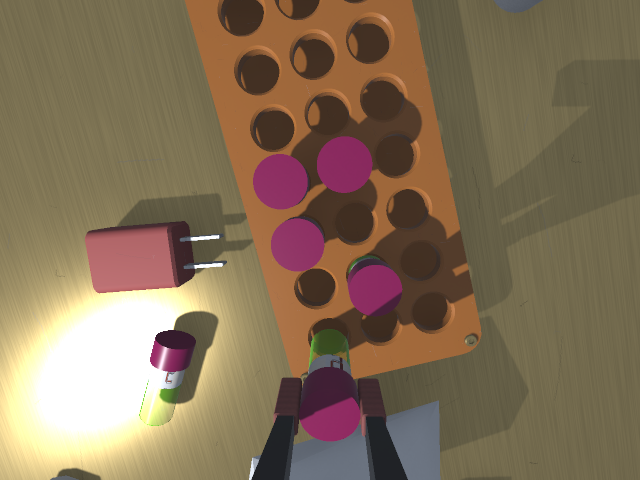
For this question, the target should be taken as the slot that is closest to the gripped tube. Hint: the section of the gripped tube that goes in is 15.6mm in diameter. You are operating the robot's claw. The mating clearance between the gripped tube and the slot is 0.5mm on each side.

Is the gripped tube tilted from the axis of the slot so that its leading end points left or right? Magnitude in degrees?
0°

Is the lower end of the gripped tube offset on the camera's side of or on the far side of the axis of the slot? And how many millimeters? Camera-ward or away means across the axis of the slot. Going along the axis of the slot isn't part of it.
2 mm to the far side

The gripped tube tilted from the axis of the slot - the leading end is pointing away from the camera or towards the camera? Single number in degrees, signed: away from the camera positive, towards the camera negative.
-5

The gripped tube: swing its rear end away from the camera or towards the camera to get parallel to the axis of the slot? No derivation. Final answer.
towards

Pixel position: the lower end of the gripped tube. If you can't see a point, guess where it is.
(329, 344)

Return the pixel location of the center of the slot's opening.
(329, 337)

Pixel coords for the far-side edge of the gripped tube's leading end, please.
(329, 359)

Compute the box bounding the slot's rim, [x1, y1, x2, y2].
[310, 319, 348, 355]

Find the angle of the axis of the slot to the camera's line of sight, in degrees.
23

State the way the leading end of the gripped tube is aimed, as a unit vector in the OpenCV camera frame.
[0.03, -0.23, 0.97]

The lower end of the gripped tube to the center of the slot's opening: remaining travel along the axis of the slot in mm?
4 mm

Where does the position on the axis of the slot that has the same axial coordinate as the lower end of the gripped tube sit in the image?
(329, 340)

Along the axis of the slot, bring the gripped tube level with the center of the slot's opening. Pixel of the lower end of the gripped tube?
(329, 341)
